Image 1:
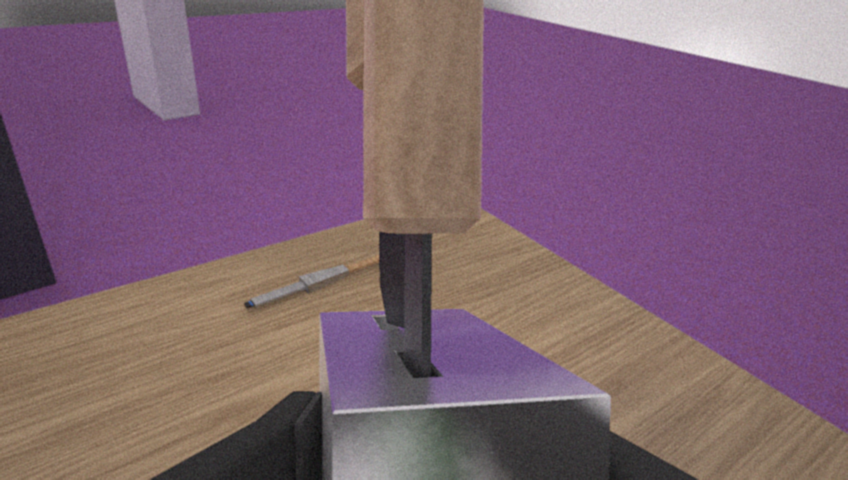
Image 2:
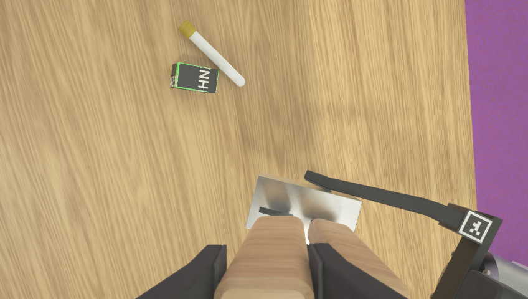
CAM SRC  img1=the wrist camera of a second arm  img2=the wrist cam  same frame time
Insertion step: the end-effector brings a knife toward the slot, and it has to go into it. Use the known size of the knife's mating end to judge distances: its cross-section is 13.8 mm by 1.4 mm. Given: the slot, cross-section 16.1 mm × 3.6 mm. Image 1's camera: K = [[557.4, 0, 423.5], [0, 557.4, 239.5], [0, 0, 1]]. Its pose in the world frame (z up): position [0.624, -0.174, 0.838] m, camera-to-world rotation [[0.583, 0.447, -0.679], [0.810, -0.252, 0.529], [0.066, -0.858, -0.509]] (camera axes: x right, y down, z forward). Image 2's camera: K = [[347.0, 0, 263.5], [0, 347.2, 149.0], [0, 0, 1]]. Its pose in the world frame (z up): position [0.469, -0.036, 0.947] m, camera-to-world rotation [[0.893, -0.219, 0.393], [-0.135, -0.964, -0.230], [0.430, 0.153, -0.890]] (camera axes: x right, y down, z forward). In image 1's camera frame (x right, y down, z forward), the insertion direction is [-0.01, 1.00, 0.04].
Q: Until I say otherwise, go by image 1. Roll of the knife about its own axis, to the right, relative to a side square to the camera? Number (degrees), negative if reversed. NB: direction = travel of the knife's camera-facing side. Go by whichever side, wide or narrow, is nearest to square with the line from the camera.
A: 24

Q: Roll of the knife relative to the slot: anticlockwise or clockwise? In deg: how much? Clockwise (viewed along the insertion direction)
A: 15 deg anticlockwise

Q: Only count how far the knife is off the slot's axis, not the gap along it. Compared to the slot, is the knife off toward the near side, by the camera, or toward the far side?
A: Toward the near side, 6 mm.

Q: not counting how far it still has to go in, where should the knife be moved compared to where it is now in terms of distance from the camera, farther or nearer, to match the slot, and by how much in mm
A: farther, 6 mm

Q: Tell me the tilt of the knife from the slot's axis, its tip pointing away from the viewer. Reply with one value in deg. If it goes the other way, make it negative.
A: -3
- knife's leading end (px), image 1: (396, 325)
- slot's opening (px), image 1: (386, 321)
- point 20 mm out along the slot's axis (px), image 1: (386, 224)
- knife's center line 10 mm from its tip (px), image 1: (395, 274)
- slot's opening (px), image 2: (272, 212)
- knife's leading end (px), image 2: (282, 213)
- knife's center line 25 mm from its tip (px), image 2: (280, 221)
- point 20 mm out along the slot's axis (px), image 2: (271, 219)
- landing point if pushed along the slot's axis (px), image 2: (282, 213)
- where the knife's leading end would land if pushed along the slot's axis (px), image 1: (396, 327)

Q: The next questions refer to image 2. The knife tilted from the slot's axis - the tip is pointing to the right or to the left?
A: right

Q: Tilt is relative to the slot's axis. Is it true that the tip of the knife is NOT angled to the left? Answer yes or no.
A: yes
